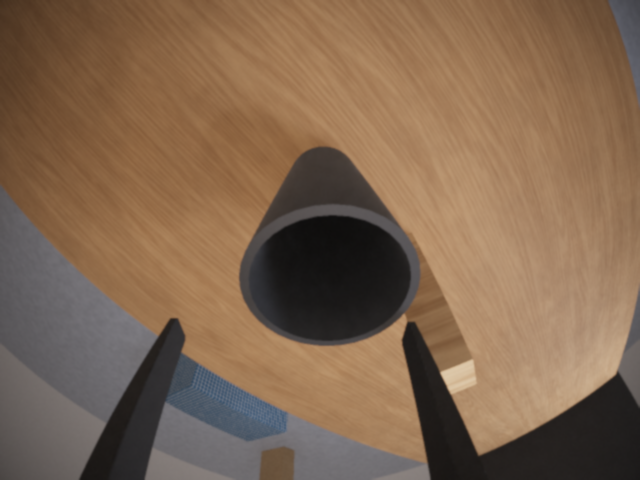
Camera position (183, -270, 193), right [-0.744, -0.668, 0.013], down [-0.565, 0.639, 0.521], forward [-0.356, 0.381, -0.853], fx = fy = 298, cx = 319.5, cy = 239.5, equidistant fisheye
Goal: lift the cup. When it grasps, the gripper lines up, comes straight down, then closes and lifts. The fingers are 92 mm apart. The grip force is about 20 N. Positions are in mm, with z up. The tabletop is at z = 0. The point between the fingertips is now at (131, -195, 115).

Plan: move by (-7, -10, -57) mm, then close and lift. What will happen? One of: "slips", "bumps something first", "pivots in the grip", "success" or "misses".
success
